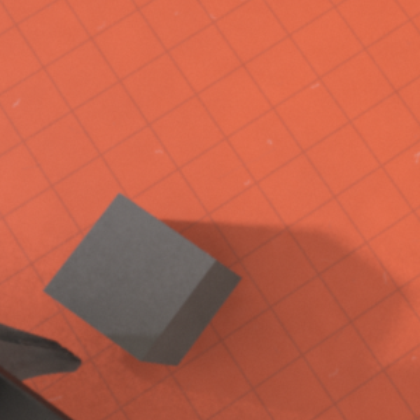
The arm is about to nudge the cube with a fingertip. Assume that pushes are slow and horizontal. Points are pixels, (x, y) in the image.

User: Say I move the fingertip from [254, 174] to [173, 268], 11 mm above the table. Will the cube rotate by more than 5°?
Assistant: No.
